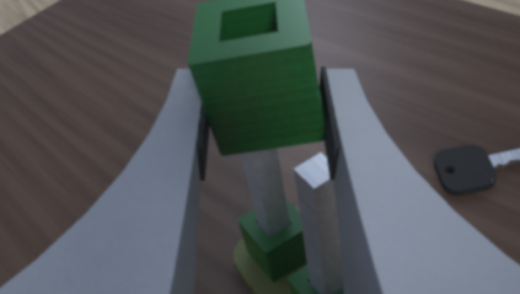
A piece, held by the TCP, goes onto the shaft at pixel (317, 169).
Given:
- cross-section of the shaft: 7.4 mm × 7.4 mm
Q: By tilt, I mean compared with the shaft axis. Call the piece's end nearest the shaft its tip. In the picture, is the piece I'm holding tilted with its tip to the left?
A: No
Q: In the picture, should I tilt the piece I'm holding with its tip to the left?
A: Yes
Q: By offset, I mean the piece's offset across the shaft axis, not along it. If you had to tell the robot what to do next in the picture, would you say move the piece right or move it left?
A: I'd say move it right.
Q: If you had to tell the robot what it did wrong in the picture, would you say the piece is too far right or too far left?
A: I'd say it's too far left.
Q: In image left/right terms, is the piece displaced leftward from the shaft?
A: Yes
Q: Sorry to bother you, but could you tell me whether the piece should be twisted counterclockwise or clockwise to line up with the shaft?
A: Counterclockwise
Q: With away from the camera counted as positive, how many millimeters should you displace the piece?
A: 10 mm
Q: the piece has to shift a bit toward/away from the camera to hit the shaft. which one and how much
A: away, 10 mm
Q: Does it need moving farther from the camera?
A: Yes.
